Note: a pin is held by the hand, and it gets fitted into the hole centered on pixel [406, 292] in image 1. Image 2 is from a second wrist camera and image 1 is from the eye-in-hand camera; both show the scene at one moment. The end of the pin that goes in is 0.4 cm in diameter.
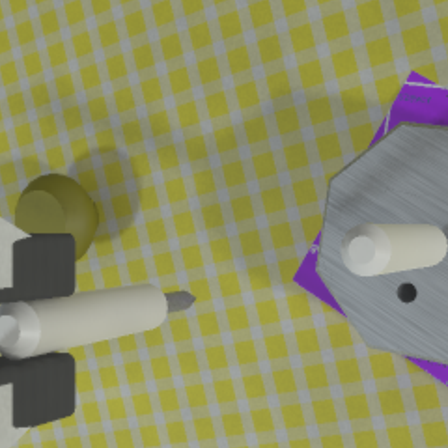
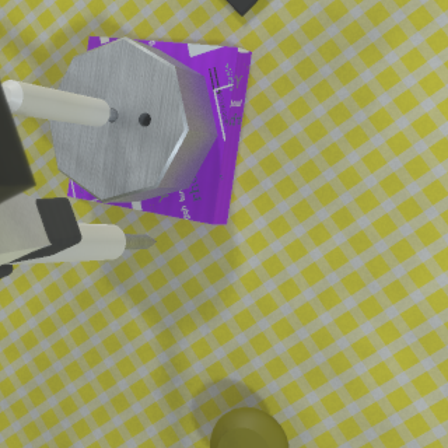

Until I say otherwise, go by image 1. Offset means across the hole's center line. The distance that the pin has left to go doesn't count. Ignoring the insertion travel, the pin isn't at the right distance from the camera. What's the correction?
Bring it closer to the camera.

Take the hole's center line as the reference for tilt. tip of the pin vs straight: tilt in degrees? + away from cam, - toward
+4°

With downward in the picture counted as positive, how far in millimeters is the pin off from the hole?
-7.0 mm

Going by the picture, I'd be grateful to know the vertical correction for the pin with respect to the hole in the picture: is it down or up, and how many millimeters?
Down, 7.0 mm

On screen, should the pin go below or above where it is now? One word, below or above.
below
